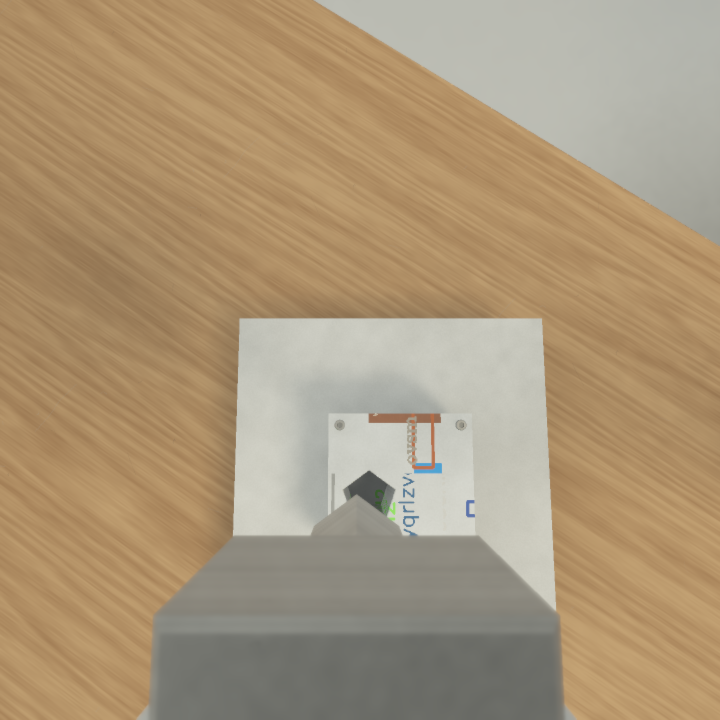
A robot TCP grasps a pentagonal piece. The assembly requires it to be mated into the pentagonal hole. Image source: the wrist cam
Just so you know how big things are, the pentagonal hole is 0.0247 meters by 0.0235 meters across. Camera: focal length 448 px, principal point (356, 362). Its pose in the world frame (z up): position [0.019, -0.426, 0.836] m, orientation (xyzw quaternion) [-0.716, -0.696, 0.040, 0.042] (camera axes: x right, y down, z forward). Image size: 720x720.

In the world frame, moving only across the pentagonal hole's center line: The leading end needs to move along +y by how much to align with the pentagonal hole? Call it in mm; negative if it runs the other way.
+5.8
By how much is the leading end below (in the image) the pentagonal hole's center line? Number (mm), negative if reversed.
-4.9
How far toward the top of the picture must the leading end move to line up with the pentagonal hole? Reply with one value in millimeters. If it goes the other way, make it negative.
-4.9
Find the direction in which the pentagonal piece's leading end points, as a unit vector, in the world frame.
[0.00, 0.00, -1.00]
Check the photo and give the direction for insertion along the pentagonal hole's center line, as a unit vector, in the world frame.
[0.00, 0.00, -1.00]
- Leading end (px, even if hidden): (356, 539)
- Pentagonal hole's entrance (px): (369, 498)
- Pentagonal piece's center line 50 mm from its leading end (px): (356, 622)
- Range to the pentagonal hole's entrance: 22.1 cm
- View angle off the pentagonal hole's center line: 10°
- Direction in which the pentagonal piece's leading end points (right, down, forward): [0.00, 0.12, 0.99]
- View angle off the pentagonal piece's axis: 15°
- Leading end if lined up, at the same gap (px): (378, 558)
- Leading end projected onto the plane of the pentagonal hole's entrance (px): (356, 487)
